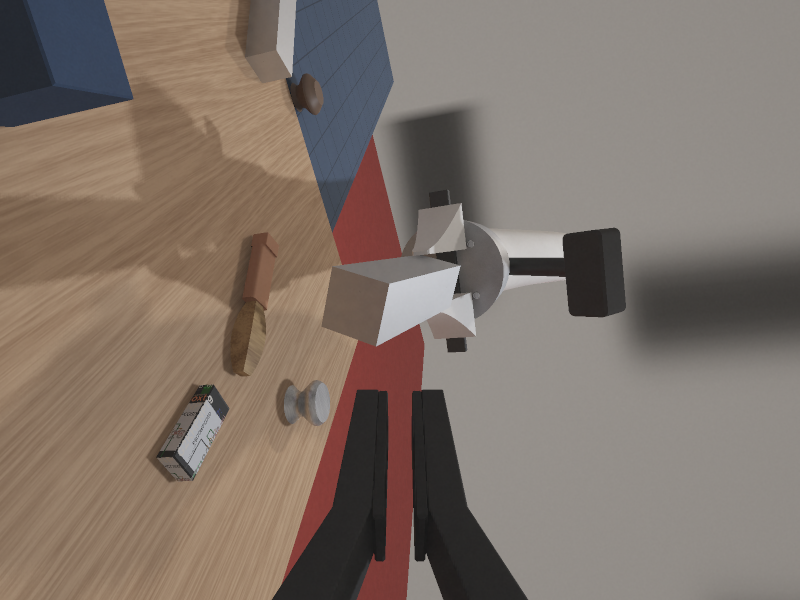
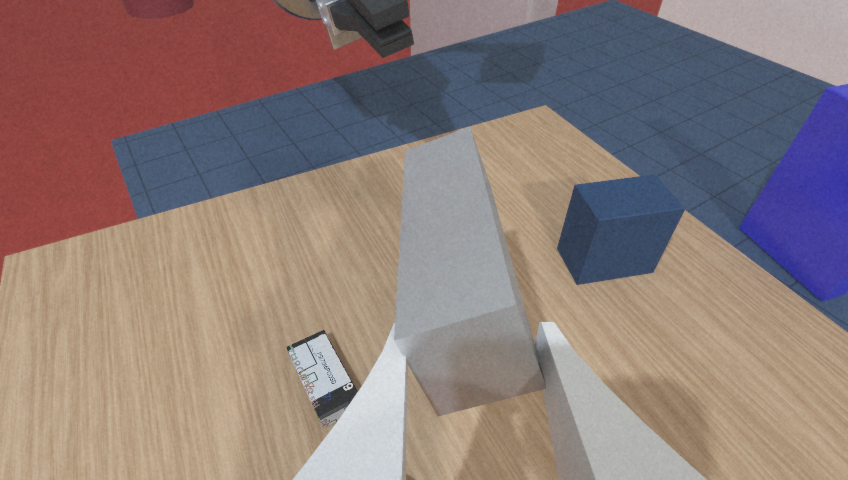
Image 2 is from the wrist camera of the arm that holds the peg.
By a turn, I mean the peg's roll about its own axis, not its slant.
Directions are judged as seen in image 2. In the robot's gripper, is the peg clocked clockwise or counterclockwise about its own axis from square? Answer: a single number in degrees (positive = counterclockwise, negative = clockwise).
21

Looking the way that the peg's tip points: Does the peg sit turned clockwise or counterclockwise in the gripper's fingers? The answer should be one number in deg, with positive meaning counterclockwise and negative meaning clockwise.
21

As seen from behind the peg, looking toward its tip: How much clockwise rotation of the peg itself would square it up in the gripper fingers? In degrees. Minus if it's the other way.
21

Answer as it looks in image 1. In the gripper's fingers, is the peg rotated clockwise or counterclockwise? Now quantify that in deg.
21 degrees clockwise
